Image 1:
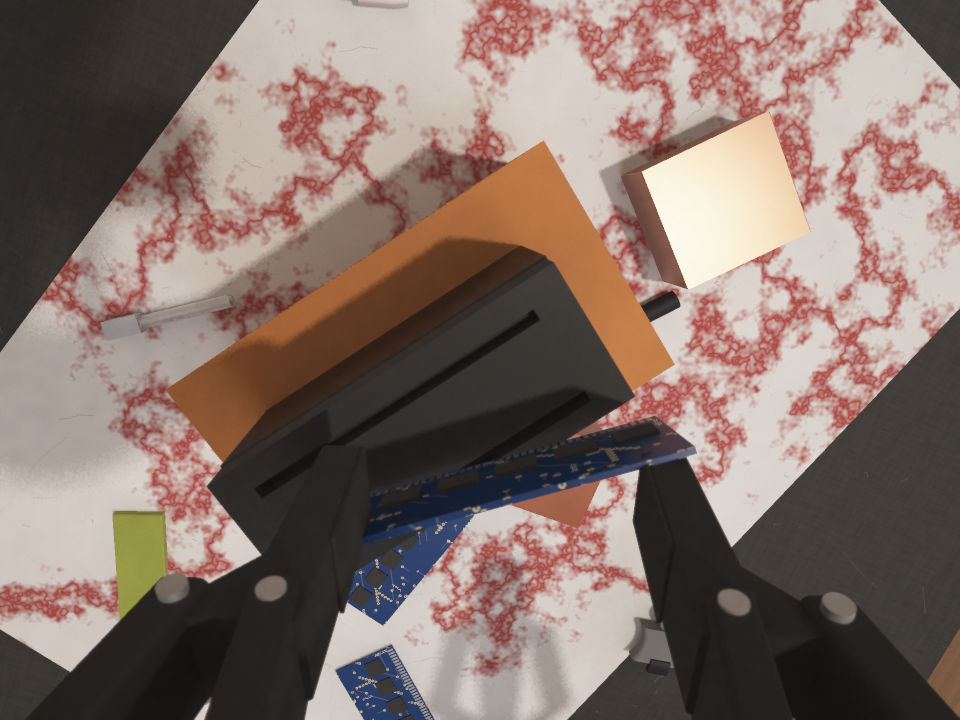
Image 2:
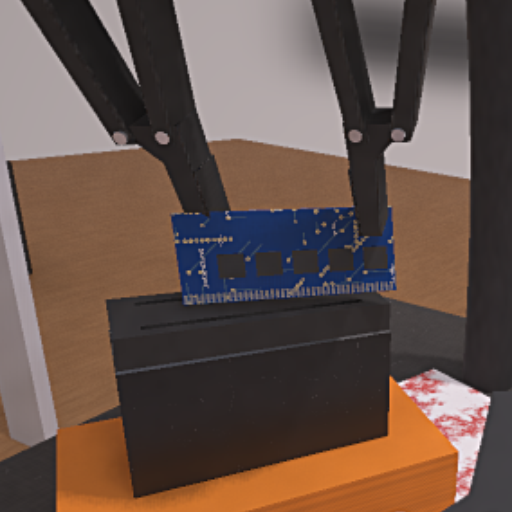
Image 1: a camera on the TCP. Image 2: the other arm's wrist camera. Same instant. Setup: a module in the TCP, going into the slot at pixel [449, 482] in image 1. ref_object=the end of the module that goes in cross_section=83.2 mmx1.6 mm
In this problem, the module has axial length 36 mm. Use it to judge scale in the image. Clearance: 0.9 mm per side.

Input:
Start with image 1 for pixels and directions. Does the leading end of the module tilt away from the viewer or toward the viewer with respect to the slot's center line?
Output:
away
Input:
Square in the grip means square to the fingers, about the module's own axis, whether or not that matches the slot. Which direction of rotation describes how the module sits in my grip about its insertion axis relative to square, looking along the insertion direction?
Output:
Counterclockwise
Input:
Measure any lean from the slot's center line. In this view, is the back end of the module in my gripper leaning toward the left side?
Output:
Yes
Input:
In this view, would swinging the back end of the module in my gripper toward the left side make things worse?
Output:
Yes
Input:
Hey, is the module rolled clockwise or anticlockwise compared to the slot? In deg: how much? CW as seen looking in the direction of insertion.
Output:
clockwise, 17°
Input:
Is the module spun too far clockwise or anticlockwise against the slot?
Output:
clockwise
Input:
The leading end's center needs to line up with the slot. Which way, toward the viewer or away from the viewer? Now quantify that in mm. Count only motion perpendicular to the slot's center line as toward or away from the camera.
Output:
away, 5.6 mm
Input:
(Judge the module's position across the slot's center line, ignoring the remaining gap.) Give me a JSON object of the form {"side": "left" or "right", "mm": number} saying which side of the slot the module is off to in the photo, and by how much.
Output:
{"side": "right", "mm": 12.3}
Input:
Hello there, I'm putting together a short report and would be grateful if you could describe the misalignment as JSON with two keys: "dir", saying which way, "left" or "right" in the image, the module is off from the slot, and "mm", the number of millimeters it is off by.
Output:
{"dir": "right", "mm": 12.3}
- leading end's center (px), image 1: (495, 462)
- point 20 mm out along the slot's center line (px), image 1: (451, 516)
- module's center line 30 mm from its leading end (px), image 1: (493, 496)
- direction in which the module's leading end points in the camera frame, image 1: [0.04, -0.09, 1.00]
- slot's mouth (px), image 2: (260, 313)
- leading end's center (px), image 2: (294, 297)
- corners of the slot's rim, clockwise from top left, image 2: (141, 326), (359, 299), (362, 301), (142, 329)
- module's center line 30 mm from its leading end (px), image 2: (287, 224)
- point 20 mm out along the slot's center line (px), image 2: (258, 266)
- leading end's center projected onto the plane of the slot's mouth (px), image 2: (295, 308)
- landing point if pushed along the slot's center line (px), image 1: (493, 455)
